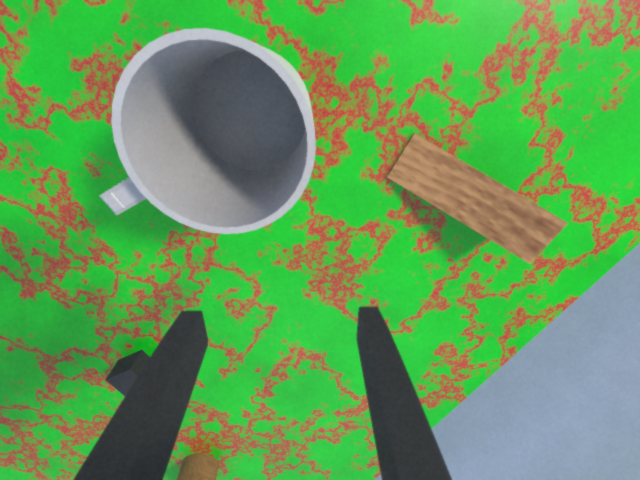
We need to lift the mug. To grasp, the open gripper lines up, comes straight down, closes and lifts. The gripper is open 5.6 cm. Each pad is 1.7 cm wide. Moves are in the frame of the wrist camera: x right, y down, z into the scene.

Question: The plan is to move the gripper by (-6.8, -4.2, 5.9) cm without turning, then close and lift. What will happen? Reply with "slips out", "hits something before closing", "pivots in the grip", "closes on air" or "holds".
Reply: hits something before closing
